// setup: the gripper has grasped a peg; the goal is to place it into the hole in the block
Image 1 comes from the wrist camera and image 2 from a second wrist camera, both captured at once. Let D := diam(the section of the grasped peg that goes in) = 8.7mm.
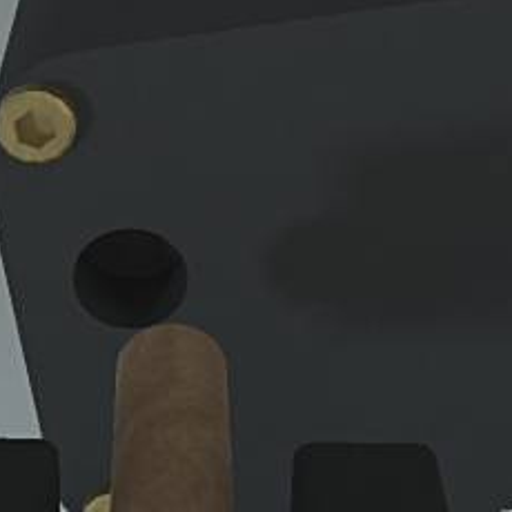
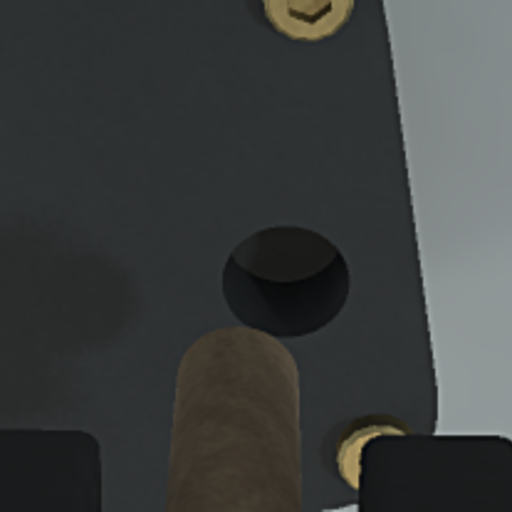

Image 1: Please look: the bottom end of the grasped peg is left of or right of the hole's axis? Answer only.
Right

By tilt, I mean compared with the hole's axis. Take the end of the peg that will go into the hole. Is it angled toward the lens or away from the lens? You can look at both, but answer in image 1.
Toward the lens

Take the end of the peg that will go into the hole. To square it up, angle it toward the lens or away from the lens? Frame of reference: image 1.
Away from the lens
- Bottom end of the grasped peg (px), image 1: (171, 369)
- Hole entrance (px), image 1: (130, 279)
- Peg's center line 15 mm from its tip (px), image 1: (171, 503)
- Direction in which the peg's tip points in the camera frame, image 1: [-0.01, -0.40, 0.92]
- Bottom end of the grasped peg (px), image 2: (237, 380)
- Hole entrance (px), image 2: (285, 282)
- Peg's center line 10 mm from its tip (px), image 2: (235, 463)
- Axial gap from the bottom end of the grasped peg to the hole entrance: 13 mm
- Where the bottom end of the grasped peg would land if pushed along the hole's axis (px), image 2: (239, 282)
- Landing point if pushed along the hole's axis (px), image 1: (172, 279)
